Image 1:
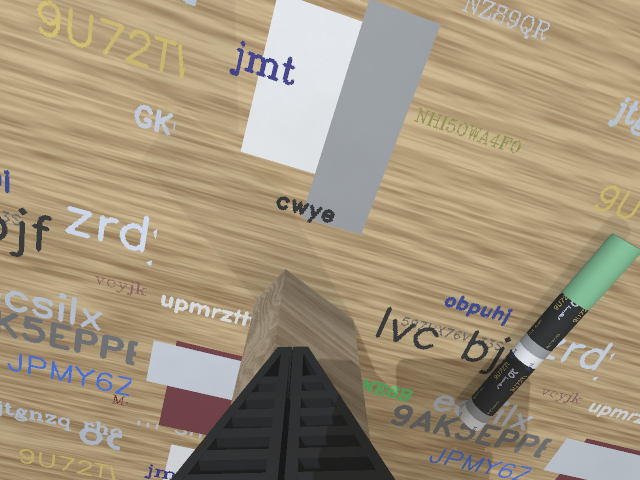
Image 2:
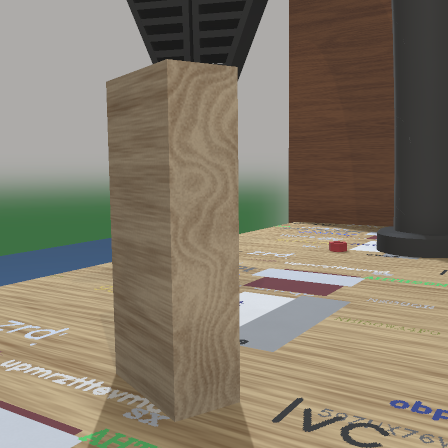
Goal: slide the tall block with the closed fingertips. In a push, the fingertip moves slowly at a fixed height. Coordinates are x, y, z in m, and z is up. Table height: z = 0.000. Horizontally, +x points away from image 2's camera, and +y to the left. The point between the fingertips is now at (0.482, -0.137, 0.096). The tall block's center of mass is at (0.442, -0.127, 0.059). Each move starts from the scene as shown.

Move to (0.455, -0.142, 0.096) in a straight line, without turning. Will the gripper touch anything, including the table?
Yes.

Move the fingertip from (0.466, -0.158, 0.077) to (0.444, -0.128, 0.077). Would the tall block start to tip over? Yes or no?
Yes
